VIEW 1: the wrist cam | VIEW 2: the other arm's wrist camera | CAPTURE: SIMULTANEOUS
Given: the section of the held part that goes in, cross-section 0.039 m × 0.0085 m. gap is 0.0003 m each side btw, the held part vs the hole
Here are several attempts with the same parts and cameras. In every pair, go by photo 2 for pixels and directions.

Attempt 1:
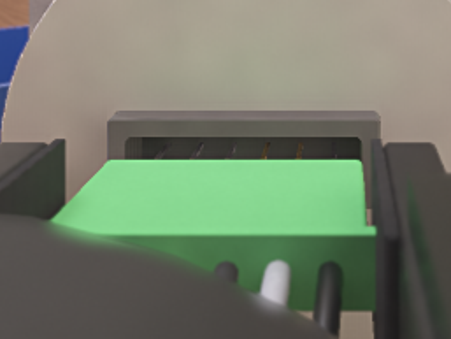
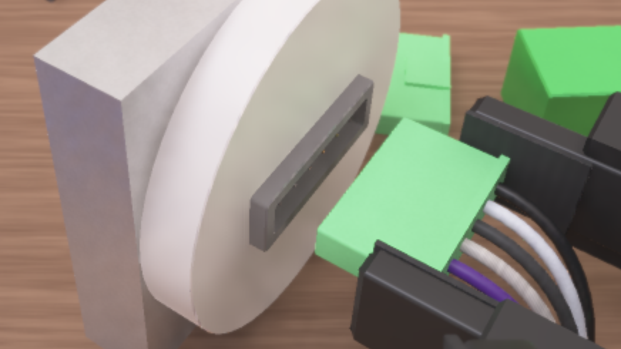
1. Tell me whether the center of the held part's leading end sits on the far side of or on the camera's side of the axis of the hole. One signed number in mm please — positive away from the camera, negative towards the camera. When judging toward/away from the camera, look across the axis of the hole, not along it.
0
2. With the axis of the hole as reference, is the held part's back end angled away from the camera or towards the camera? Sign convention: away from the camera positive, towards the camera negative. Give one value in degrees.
0.0
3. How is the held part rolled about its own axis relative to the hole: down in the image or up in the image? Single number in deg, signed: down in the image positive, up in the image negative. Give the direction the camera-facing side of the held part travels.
0.0
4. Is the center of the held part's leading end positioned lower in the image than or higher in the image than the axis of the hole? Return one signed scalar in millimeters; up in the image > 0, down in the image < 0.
0
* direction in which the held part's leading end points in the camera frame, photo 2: [-0.82, -0.37, 0.43]

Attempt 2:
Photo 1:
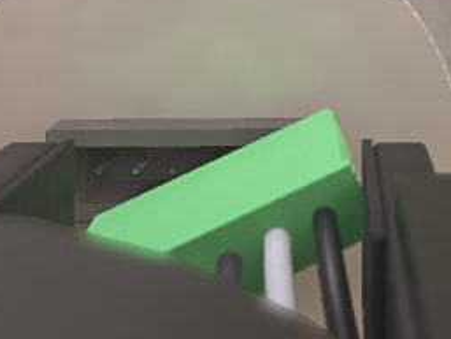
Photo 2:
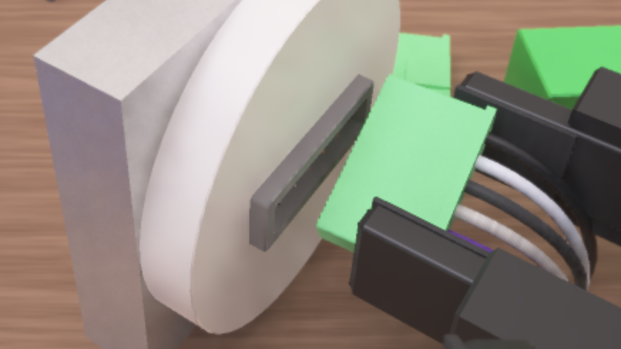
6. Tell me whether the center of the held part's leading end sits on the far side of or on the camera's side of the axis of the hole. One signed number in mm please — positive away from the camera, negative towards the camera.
4
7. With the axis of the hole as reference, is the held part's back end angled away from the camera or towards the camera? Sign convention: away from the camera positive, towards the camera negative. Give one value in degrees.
4.0
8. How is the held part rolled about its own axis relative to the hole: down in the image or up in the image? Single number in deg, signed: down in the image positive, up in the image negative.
23.5
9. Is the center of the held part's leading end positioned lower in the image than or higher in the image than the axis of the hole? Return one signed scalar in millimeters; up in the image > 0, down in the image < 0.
5
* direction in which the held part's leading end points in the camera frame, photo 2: [-0.87, -0.33, 0.36]

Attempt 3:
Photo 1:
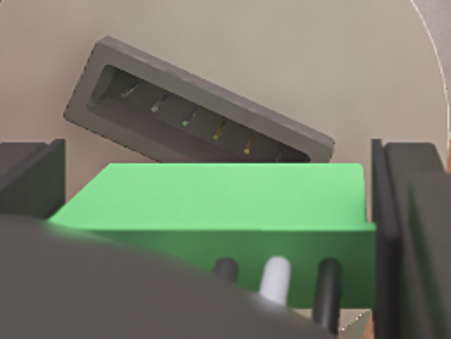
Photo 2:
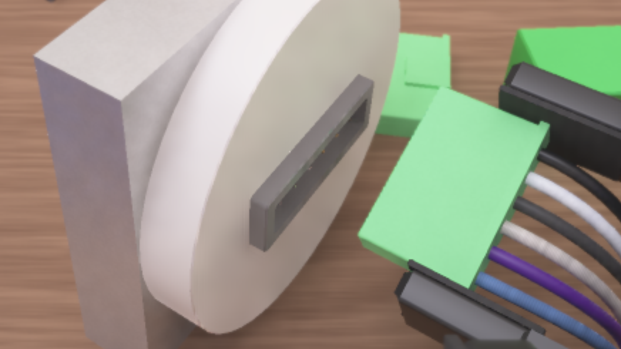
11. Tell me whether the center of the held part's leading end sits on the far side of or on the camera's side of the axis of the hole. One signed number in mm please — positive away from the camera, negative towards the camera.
6
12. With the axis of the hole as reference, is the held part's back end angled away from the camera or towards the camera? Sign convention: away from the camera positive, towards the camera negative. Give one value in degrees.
-2.3
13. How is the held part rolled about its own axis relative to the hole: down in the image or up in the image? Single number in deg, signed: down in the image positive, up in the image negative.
24.5
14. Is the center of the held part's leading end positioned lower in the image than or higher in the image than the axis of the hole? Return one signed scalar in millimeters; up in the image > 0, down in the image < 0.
7
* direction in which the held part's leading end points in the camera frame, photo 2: [-0.81, -0.35, 0.46]

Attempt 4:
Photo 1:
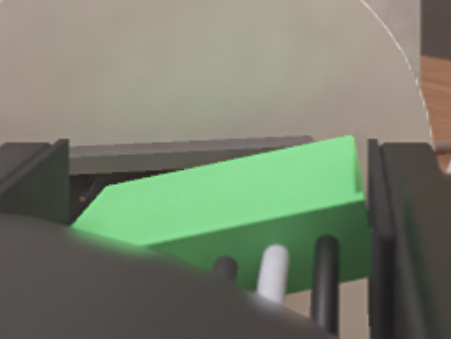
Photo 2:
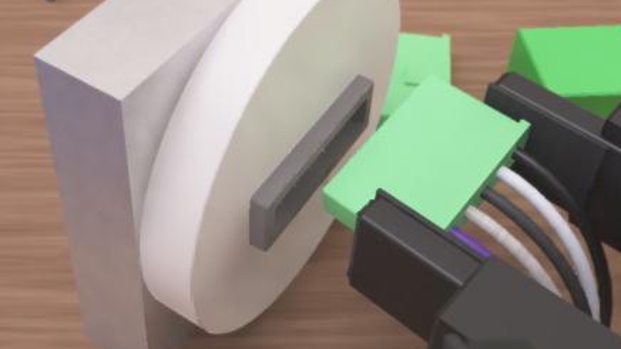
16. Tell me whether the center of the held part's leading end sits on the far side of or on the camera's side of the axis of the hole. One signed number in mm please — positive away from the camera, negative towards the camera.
3
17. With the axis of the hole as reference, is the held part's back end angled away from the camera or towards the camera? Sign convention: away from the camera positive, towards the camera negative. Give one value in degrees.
-4.9
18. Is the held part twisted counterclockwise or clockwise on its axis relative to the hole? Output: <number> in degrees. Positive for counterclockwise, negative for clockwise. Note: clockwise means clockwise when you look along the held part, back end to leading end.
11.8
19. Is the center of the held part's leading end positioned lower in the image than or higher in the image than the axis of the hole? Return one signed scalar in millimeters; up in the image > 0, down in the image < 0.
10
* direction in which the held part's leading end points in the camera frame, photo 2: [-0.73, -0.45, 0.51]
